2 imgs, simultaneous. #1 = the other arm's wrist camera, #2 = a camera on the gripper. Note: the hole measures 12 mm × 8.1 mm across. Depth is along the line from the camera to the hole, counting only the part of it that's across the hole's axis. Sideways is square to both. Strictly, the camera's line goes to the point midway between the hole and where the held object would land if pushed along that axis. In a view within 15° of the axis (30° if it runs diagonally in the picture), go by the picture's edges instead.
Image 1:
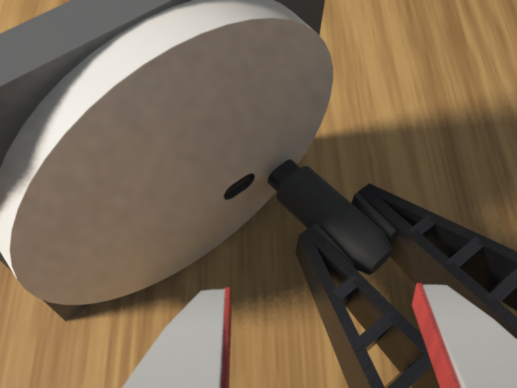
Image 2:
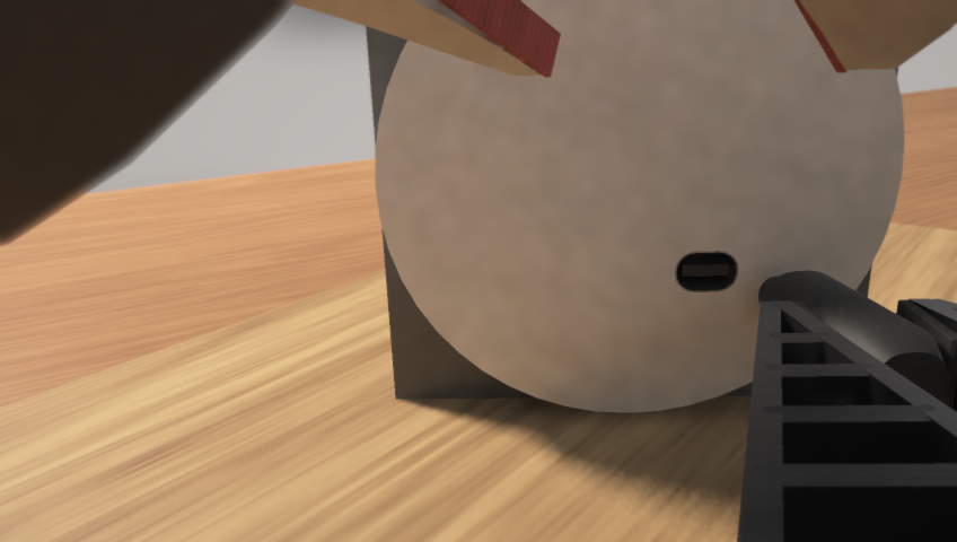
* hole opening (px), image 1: (239,186)
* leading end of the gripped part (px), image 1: (279,171)
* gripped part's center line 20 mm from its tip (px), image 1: (322,209)
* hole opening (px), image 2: (706,271)
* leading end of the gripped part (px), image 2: (786,293)
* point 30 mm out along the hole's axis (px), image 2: (749,329)
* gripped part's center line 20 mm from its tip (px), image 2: (832,325)
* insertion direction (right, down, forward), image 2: [0.05, -0.31, 0.95]
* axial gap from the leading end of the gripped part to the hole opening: 0.15 cm
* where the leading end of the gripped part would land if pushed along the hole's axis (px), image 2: (783,291)
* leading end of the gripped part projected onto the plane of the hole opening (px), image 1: (277,168)
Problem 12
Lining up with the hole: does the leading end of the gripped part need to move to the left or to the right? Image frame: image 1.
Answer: left
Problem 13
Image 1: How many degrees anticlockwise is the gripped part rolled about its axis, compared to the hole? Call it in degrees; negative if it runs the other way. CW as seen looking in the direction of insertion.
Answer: 0
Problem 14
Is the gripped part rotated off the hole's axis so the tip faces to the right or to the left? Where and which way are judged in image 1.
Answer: left
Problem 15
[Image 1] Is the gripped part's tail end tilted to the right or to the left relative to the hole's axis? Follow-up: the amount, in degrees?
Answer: 4° right
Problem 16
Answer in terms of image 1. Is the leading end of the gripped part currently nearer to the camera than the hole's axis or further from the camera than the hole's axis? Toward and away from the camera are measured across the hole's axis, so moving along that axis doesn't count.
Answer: further
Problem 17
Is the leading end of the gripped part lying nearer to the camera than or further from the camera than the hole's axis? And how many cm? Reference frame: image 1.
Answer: 0.99 cm further
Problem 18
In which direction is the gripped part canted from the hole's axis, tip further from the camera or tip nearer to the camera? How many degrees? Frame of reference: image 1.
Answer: 2° further
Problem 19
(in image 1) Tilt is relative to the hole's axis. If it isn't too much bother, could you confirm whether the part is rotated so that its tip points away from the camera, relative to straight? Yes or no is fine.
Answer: Yes
